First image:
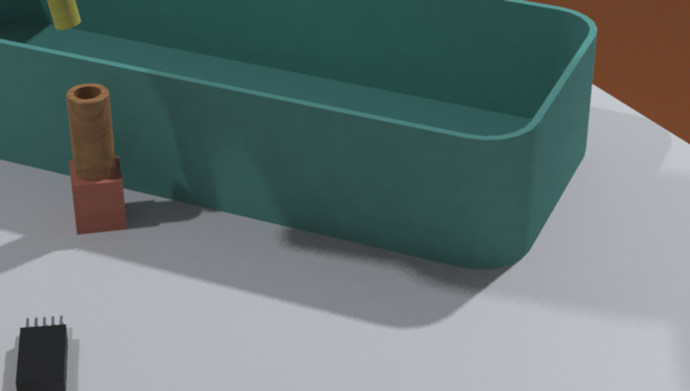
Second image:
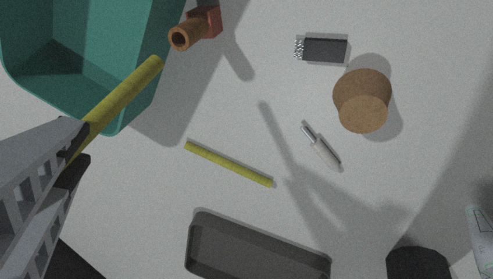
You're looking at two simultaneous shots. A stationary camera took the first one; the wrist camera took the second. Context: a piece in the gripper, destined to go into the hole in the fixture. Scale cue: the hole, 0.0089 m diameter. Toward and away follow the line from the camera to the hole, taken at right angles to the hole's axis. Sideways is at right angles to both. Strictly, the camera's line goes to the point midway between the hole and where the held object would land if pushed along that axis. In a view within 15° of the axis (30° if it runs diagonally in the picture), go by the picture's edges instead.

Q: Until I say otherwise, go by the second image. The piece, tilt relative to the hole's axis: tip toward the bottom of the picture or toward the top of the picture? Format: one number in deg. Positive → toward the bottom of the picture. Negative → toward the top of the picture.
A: -6

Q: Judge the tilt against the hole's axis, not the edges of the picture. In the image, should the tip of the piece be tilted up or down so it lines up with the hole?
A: down
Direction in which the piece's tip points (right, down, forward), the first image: [0.18, 0.86, 0.49]
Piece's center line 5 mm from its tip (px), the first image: (63, 9)
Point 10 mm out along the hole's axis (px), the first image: (84, 65)
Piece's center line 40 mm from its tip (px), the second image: (106, 111)
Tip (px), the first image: (67, 23)
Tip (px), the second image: (156, 62)
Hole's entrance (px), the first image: (87, 92)

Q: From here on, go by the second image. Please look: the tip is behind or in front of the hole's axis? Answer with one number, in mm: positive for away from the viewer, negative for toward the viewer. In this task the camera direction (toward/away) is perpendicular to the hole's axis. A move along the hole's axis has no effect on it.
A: 2.2
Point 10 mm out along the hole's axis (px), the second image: (169, 45)
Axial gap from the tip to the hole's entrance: 24.7 mm

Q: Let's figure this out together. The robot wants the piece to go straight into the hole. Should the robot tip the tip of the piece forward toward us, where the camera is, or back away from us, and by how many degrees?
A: Back away from us, 8 degrees.

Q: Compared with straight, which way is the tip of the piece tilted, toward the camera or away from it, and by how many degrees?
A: Toward the camera, 8°
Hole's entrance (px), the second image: (178, 39)
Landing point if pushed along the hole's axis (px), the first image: (75, 93)
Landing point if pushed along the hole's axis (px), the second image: (179, 46)
